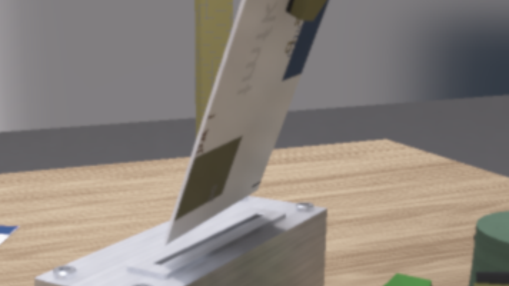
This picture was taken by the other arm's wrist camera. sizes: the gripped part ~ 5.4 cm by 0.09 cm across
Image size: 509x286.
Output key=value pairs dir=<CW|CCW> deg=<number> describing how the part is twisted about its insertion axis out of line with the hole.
dir=CCW deg=4
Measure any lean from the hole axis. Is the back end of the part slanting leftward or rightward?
It slants rightward.
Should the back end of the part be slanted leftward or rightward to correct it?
It should be slanted leftward.
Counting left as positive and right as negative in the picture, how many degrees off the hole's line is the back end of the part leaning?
-17°
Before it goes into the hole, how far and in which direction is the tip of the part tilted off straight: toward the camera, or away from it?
13° away from the camera
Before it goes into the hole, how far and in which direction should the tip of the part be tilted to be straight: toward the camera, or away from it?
13° toward the camera
